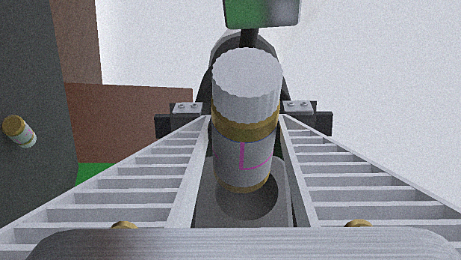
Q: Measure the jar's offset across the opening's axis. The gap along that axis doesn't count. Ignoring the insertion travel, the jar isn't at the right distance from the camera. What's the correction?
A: Bring it closer to the camera.
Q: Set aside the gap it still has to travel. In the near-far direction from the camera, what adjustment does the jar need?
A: Move it nearer the camera.
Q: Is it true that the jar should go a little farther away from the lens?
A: No
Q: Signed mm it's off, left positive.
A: 2 mm
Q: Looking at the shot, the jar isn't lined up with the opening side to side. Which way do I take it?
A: Right
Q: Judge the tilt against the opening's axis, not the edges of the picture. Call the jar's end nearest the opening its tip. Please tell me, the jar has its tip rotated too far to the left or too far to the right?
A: Too far to the left.
